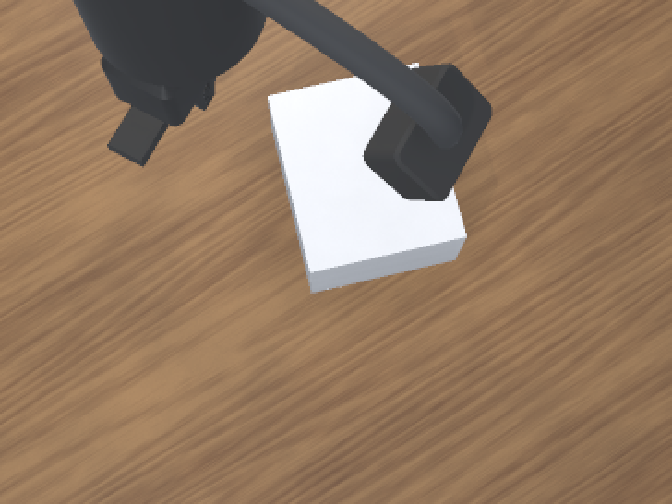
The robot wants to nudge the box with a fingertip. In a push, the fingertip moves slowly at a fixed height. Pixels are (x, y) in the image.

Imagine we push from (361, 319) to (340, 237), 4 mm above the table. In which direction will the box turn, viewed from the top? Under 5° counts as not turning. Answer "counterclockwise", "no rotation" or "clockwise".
clockwise

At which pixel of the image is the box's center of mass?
(363, 180)

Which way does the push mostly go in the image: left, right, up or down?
up
